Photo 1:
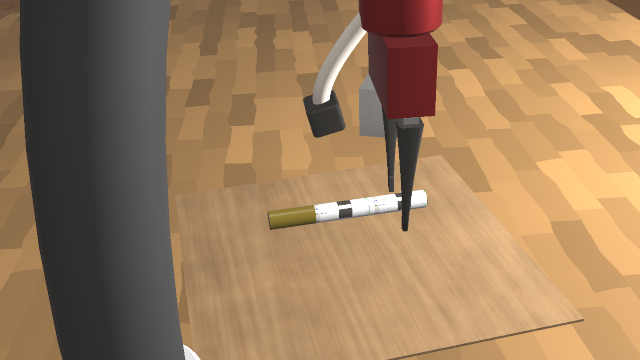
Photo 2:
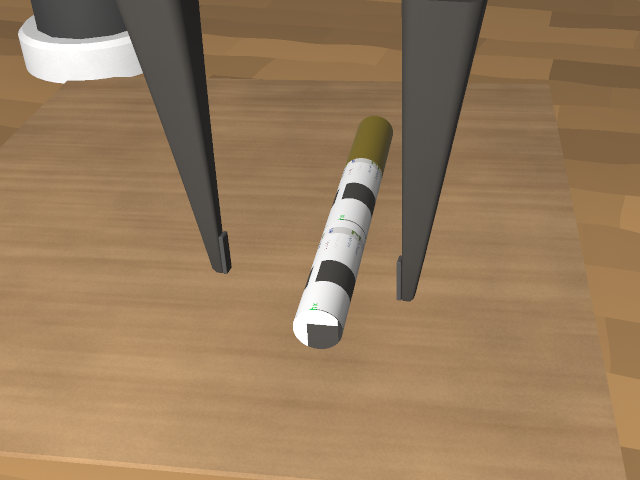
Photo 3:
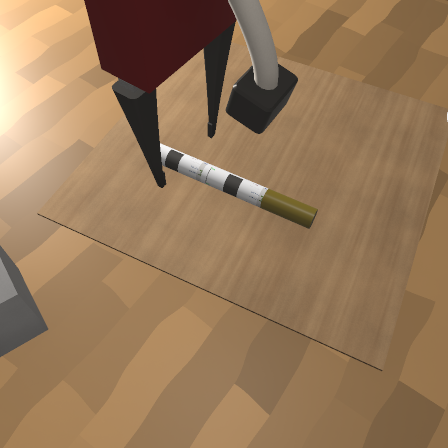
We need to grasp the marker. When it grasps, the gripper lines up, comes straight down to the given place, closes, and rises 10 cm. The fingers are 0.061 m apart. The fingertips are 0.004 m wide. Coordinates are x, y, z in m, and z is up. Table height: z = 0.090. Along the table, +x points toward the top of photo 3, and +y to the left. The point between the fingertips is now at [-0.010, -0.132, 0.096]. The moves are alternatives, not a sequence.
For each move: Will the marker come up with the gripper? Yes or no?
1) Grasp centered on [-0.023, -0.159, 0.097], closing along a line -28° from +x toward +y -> Yes
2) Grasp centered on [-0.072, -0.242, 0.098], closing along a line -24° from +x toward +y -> No
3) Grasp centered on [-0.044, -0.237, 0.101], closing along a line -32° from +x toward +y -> No
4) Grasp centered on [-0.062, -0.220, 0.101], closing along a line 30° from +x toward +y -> No
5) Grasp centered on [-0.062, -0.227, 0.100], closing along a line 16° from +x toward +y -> No
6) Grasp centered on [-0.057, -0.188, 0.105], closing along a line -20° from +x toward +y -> No
